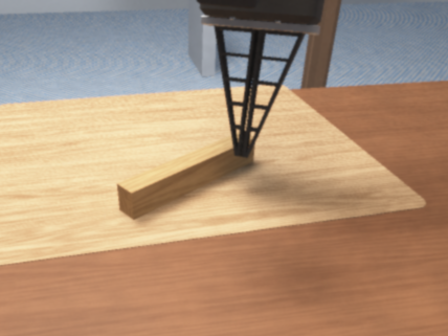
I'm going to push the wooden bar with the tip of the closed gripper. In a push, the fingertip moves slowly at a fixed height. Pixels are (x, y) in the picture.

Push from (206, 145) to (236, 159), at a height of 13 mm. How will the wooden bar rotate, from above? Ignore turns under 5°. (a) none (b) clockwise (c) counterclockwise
b
